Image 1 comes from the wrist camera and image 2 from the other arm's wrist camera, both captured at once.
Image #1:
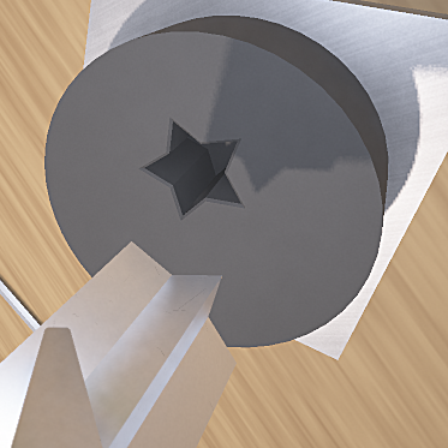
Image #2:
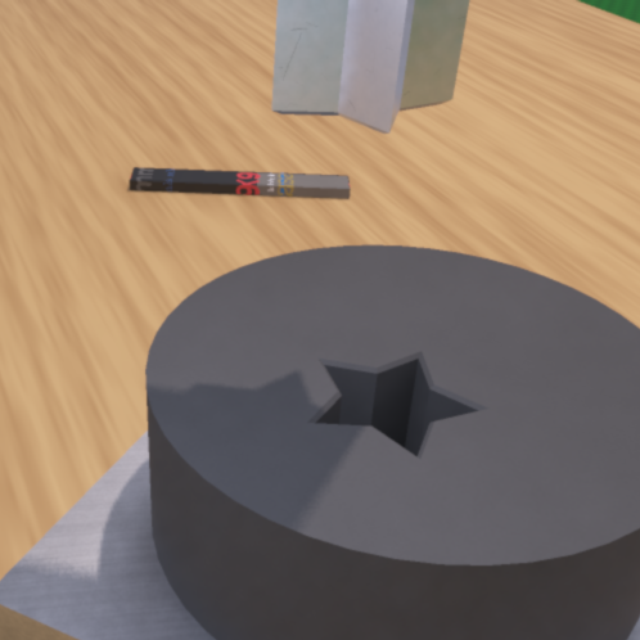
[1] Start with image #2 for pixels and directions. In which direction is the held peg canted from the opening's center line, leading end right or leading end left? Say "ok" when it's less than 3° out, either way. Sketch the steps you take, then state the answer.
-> Leading end at (353, 99)
10 mm back along its center line: (358, 49)
If it were straight, that would be at (357, 48)
The difference has a component of 0.9 px right
At about 5.11 px/mm, that's 0.9 / 5.11 = 0.2 mm
Its tail end leans asin(0.2 / 10) = 1° that way, so its leading end points left
Answer: ok
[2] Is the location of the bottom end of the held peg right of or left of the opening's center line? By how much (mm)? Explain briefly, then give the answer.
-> Leading end at (353, 99), opening at (390, 397)
Gap along the axis ≈ 64.2 mm
Pushed straight in, it lands at (329, 362)
Its miss has a component of 65.0 px left
Scale that way ≈ 4.29 px/mm
Offset = 65.0 / 4.29 = 15.2 mm
Answer: left, 15.2 mm
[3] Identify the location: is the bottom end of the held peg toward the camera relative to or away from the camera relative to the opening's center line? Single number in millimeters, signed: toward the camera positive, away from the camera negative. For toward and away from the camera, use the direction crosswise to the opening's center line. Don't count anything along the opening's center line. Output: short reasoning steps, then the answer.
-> Image #2: leading end at (353, 99), opening at (390, 397)
Image #1: leading end at (168, 307), opening at (193, 171)
Let g be the gap along the axis, d the offset away from image #2's camera, and s the offset to the right in image #2
s ≈ -15.2 mm
In image #2 it looks 58.7 mm out along the axis: 0.82 g + 0.58 d + 0.02 s = 58.7
In image #1 it looks 19.0 mm across the axis (right is positive): 0.68 d - 0.73 s = 19.0
Solving: g = 63.7 mm, d = 11.6 mm
Answer: -11.6
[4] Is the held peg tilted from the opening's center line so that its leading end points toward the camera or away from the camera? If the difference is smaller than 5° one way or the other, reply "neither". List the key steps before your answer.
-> If it were straight, the held peg would be seen about 72° from end-on
It's seen about 69° from end-on
Its tail end leans 72 - 69 = 3° toward the camera, so its leading end points away from the camera
Answer: neither
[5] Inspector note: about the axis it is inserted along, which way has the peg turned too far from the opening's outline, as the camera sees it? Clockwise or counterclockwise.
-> counterclockwise
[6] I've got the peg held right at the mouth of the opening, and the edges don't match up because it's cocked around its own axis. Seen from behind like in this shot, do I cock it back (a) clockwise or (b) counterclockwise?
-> a
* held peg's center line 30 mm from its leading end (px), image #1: (110, 383)
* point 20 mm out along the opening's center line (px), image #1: (172, 193)
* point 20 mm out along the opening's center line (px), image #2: (401, 322)
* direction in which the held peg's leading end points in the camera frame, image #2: [-0.05, 0.80, 0.60]
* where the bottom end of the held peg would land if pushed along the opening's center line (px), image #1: (236, 204)
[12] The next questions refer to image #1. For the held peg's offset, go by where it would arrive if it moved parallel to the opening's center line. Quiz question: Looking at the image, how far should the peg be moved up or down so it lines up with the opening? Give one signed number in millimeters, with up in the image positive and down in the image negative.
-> +8.3 mm
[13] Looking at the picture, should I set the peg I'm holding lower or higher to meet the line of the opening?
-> higher
